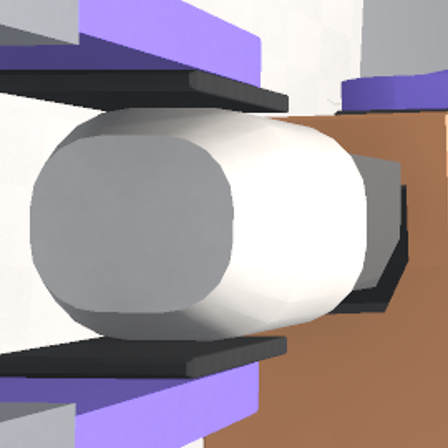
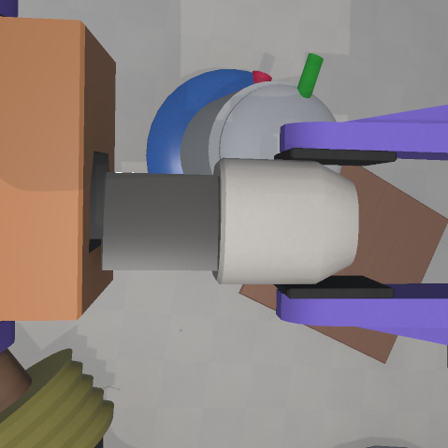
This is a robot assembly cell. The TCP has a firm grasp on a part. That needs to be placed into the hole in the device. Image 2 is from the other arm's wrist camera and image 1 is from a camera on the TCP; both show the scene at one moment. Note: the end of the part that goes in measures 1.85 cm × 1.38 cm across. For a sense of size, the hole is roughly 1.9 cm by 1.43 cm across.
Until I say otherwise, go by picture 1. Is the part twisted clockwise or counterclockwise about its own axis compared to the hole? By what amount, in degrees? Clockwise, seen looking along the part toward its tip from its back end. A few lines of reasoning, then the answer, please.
Across its tip, its midline runs from (318, 286) to (319, 162)
Matched to the hole, that would run from (321, 286) to (317, 162)
So it's rolled about 2° clockwise
Answer: clockwise, 2°
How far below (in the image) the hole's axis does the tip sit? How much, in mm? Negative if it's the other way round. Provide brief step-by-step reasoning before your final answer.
Tip at (319, 224), hole at (323, 250)
Gap along the axis ≈ 1.1 mm
Pushed straight in, it lands at (322, 224)
Its miss has a component of 26.4 px toward the top of the picture
Scale that way ≈ 8.89 px/mm
Offset = 26.4 / 8.89 = 3.0 mm
Answer: -3.0
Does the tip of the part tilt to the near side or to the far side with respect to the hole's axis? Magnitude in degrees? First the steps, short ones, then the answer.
Tip at (319, 224)
30 mm back along its center line: (181, 224)
If it were straight, that would be at (201, 226)
The difference has a component of 20.6 px to the far side
At about 11.89 px/mm, that's 20.6 / 11.89 = 1.7 mm
Its back end leans asin(1.7 / 30) = 3° that way, so its tip points to the near side
Answer: near side, 3°
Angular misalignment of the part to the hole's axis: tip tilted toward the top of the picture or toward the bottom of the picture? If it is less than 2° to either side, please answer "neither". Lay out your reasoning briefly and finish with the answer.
Tip at (319, 224)
30 mm back along its center line: (181, 224)
If it were straight, that would be at (201, 226)
The difference has a component of 3.9 px toward the top of the picture
At about 11.8 px/mm, that's 3.9 / 11.8 = 0.3 mm
Its back end leans asin(0.3 / 30) = 1° that way, so its tip points toward the bottom of the picture
Answer: neither
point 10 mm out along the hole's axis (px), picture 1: (292, 253)
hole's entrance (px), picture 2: (100, 199)
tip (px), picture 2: (107, 218)
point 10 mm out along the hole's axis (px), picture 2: (167, 199)
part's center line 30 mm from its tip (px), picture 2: (298, 221)
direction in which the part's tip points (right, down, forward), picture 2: [-0.98, -0.02, -0.18]
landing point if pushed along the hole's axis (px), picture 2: (100, 218)
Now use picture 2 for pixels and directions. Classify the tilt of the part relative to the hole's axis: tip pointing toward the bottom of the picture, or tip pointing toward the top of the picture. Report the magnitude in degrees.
0°
